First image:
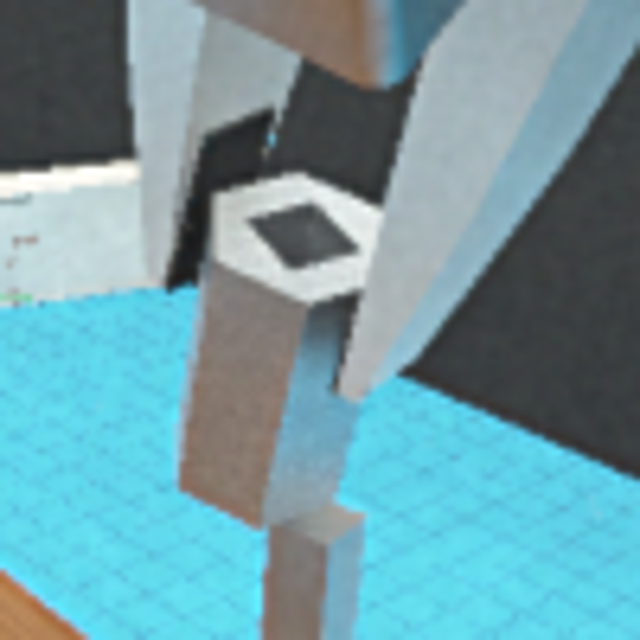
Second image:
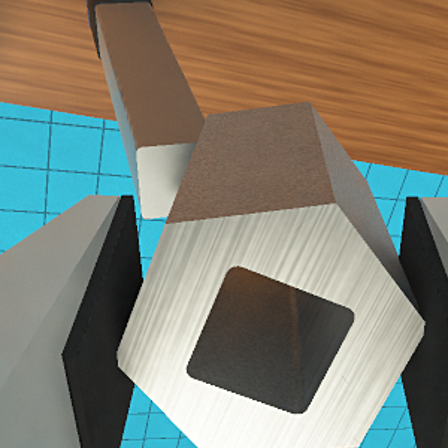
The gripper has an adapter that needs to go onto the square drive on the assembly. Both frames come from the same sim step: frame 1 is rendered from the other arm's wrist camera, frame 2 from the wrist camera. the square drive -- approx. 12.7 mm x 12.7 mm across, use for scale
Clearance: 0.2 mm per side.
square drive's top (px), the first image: (317, 517)
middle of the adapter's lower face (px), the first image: (254, 463)
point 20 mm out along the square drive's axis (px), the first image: (325, 409)
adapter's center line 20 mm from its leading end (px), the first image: (272, 378)
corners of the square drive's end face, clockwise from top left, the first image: (264, 520), (305, 492), (369, 515), (329, 544)
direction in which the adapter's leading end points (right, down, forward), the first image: [-0.15, 0.68, 0.71]
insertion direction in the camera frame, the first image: [-0.05, 0.89, 0.45]
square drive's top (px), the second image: (179, 180)
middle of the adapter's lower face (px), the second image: (269, 193)
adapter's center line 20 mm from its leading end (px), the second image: (269, 237)
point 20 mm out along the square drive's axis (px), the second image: (203, 249)
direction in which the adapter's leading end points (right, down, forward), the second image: [0.00, -0.44, 0.90]
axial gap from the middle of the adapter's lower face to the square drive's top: 5.5 mm
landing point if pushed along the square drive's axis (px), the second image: (260, 176)
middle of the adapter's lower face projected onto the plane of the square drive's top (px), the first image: (253, 491)

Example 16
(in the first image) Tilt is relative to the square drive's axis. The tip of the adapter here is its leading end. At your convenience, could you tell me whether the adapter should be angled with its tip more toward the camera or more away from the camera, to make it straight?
Toward

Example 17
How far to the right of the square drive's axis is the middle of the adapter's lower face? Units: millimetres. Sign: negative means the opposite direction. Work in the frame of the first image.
-11.1

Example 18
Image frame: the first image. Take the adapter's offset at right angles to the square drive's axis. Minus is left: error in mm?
-11.1 mm

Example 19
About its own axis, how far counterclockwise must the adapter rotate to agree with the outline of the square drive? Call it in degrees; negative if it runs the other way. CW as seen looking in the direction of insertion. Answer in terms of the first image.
22

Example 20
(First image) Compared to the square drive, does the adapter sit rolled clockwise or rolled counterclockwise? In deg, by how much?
22° clockwise

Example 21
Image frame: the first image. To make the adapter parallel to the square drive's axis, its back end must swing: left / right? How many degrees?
7° left

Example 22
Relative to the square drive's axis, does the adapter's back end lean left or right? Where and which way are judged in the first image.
right

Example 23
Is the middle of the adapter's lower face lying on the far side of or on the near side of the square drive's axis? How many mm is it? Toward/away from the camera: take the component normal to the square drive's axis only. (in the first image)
7.7 mm to the far side

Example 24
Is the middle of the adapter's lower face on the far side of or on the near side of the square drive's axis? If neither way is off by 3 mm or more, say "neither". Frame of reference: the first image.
far side

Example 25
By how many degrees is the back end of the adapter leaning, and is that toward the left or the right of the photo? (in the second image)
10°, toward the left.

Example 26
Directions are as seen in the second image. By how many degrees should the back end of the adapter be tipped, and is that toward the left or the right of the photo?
10°, toward the right.

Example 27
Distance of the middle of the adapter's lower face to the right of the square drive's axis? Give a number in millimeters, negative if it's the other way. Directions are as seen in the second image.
12.4
